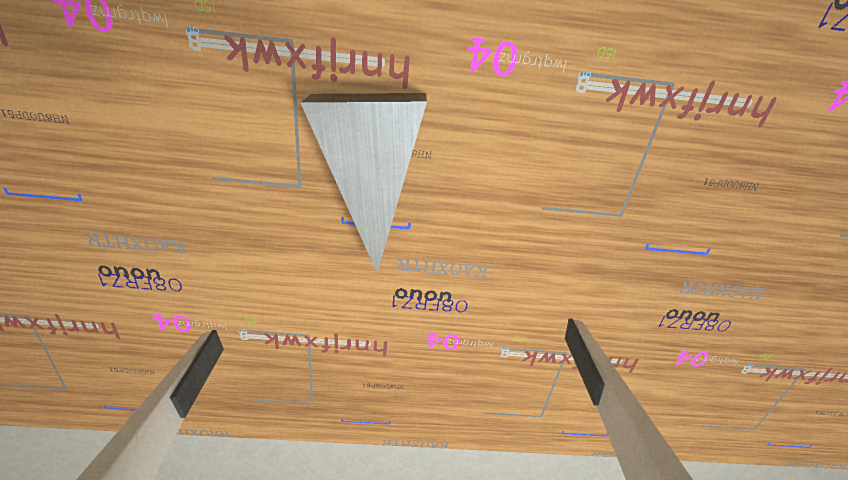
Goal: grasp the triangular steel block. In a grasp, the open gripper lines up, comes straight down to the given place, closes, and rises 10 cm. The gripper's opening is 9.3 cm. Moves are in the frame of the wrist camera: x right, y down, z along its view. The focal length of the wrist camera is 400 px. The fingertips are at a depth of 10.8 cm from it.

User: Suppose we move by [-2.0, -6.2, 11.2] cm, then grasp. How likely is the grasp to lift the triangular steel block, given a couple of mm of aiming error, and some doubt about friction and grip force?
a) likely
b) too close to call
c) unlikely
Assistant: a

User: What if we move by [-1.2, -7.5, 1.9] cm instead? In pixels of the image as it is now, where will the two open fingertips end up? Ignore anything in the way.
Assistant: [212, 88] and [506, 77]

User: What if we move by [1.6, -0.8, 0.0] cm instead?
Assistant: [281, 308] and [626, 297]

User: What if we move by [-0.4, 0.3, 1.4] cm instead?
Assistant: [231, 339] and [537, 329]

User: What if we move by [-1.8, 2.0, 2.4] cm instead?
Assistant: [203, 381] and [485, 372]

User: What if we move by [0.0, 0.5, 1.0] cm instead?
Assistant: [238, 348] and [553, 338]

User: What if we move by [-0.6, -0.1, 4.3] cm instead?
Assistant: [262, 308] and [510, 300]

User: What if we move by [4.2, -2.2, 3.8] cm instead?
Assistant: [389, 253] and [645, 244]
